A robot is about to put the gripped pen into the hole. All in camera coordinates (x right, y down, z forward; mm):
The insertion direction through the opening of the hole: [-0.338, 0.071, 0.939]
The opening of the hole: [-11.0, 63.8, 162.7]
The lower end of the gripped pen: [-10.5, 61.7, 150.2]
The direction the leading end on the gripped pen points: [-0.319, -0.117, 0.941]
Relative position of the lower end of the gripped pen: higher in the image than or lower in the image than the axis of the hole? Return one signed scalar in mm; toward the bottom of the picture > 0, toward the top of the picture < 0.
-1

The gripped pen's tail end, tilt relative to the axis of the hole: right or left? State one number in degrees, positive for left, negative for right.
0.8

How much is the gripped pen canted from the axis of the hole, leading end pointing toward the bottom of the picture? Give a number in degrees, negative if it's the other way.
-10.8

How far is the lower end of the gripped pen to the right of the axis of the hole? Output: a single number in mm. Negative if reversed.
-4
